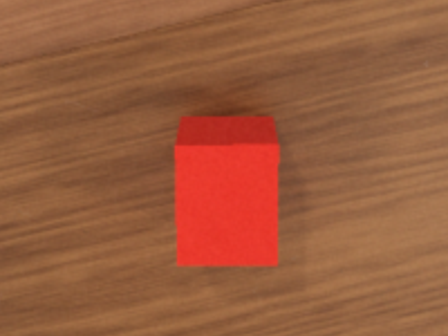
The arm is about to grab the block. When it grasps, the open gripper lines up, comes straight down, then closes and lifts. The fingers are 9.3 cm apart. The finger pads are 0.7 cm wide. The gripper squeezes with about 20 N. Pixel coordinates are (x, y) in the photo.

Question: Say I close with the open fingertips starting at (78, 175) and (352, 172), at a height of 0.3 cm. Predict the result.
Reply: It's held firmly, and lifts cleanly.
